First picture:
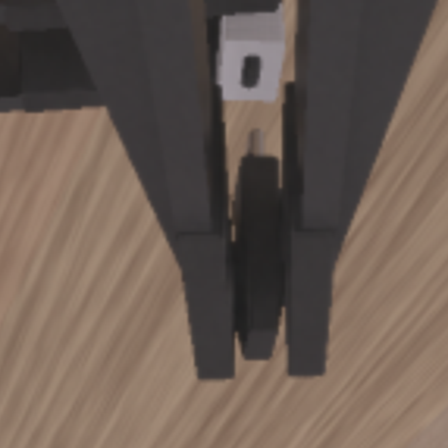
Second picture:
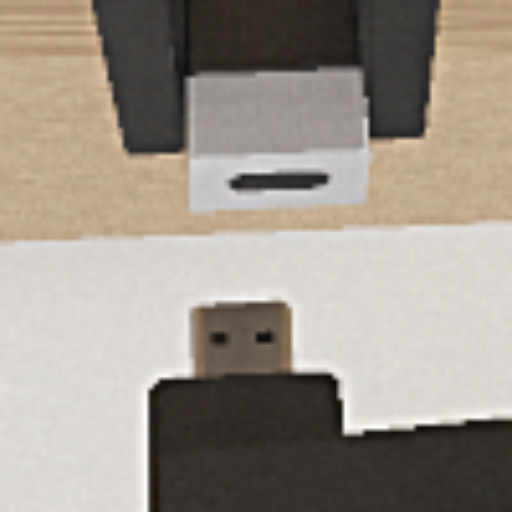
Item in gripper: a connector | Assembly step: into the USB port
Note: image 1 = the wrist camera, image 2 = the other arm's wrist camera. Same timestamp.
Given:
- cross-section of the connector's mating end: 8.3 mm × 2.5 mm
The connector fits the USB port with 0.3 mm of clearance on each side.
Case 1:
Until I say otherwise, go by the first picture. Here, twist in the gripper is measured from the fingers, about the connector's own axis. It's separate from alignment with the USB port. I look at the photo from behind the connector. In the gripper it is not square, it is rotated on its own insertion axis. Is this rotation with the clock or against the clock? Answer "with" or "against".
with
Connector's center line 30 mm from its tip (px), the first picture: (259, 313)
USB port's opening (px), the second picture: (279, 181)
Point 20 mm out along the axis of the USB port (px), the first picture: (254, 176)
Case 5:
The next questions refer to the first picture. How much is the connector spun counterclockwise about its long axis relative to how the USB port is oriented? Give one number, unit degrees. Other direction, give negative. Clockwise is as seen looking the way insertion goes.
-1.1
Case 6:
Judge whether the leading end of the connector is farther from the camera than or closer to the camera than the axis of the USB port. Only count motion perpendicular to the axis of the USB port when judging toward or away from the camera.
Farther
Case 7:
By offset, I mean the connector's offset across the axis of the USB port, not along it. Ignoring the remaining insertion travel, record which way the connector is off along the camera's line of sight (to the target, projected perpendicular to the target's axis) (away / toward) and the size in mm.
Away, 4 mm
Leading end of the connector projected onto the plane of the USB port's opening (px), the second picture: (234, 186)
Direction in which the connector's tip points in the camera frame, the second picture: [-0.09, -0.78, 0.62]
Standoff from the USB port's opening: 11 mm
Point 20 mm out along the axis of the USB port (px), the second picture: (292, 404)
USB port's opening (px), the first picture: (250, 71)
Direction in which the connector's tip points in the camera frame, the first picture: [-0.04, -0.86, 0.51]
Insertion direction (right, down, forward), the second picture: [-0.09, -0.78, 0.62]
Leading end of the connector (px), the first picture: (254, 142)
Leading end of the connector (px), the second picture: (240, 307)
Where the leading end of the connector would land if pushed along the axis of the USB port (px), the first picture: (252, 86)
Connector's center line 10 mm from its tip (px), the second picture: (245, 424)
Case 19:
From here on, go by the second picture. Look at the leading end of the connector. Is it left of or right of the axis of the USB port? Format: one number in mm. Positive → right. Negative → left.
-4
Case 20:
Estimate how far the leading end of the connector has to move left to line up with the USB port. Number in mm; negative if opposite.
-4
